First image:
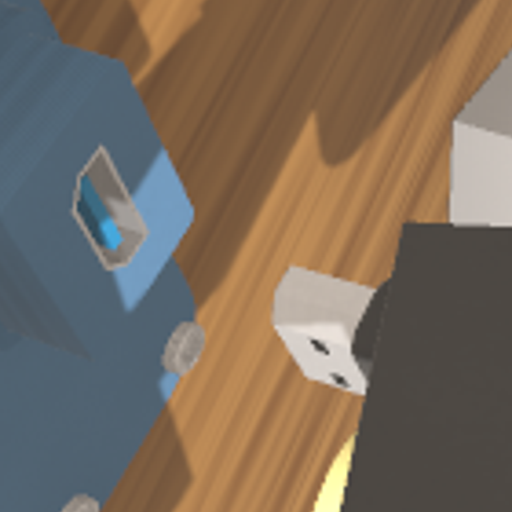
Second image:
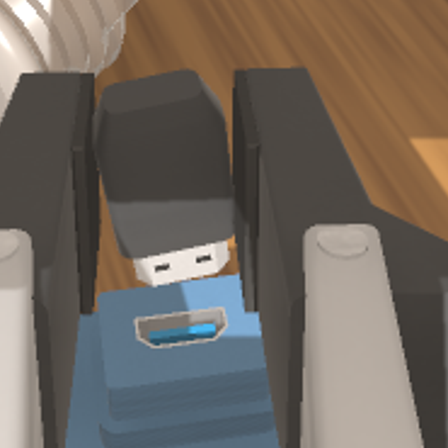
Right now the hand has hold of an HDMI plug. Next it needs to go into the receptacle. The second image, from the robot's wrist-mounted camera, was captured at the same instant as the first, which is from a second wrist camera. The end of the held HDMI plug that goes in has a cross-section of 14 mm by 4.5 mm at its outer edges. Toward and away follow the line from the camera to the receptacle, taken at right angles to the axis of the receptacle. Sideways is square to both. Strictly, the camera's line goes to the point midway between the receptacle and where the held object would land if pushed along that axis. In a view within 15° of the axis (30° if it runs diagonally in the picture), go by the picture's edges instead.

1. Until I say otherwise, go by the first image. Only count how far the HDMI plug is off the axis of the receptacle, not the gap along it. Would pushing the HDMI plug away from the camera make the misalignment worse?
No
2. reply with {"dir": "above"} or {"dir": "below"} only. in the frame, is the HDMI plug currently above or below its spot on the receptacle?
{"dir": "below"}
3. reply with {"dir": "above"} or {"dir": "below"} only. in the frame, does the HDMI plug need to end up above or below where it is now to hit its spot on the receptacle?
{"dir": "above"}
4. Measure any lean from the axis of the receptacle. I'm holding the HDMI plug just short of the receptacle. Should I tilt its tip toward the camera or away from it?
Toward the camera.
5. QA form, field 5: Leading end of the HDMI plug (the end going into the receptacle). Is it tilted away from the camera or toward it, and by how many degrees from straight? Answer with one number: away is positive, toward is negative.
5°
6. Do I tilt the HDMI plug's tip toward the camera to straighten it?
Yes.
